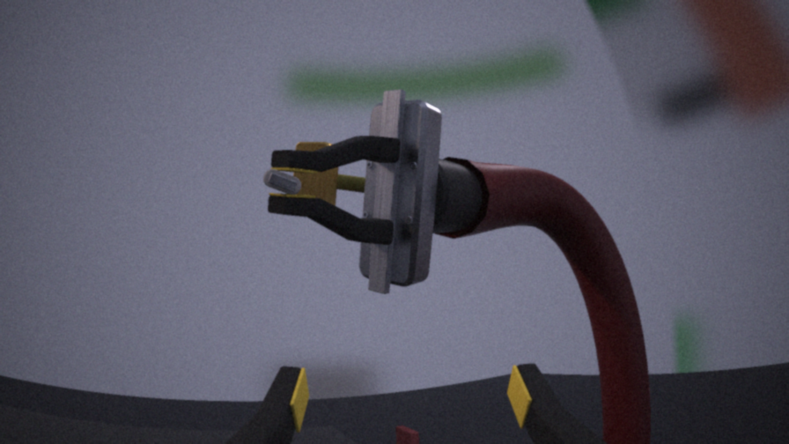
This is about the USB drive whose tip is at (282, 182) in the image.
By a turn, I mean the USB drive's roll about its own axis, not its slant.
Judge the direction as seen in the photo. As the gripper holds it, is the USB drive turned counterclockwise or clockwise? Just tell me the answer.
clockwise
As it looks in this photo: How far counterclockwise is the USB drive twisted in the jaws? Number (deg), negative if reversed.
-17
